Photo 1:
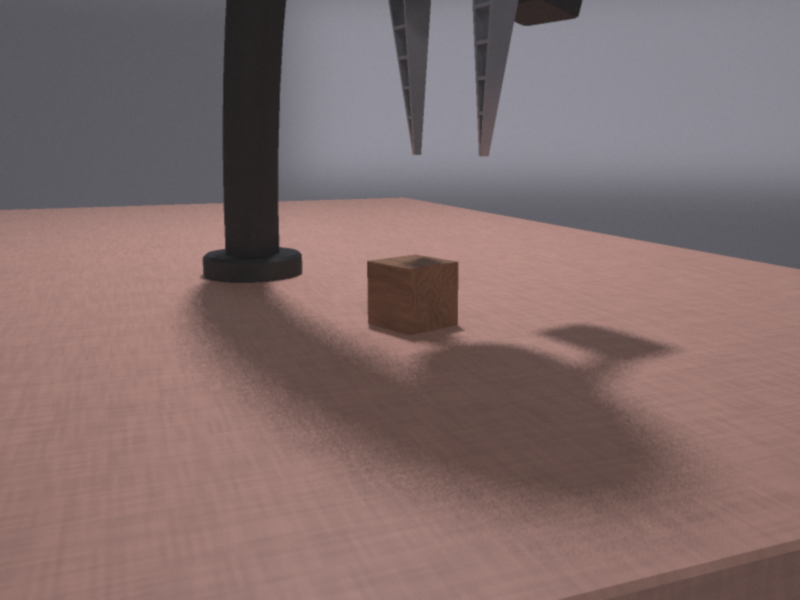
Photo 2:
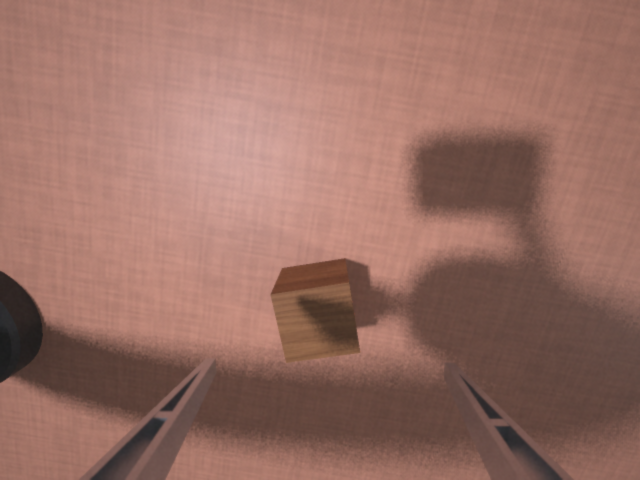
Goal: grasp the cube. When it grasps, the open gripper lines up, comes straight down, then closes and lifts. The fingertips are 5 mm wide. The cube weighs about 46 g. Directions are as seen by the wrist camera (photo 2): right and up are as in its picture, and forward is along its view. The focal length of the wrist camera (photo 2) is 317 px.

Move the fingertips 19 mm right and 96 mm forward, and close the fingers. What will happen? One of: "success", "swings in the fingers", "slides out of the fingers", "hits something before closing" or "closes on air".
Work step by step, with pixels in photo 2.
Open fingertips: (296, 305) and (413, 306)
Their height above the table: 16 mm
Way in: a finger hits the cube at (291, 322).
Answer: hits something before closing
